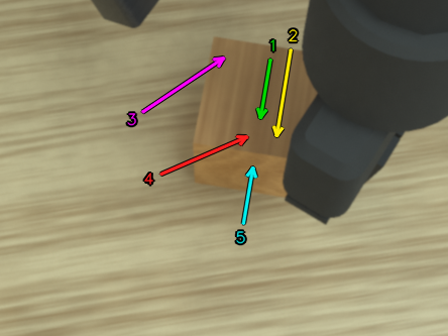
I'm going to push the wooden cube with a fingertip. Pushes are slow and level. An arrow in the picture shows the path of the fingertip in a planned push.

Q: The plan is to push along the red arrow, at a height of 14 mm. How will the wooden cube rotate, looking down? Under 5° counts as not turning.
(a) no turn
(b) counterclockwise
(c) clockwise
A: b
